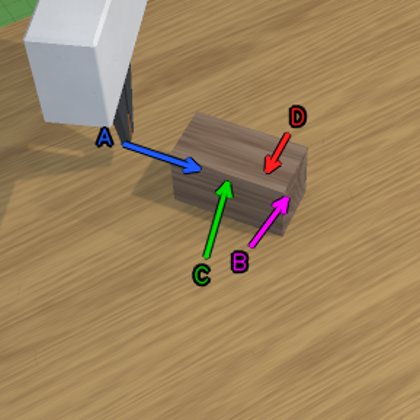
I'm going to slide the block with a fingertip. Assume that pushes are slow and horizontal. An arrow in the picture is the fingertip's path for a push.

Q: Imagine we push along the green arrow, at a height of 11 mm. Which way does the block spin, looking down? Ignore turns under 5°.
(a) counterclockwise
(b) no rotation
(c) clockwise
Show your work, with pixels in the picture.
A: The push goes from [206, 256] to [227, 183].
In the picture, it goes mostly up.
The center of mass is at [239, 173]. Projected to the push's height, it's at [240, 185].
The push's line passes left of the center of mass.
Pushing up, left of the center of mass, turns it clockwise.
Answer: c
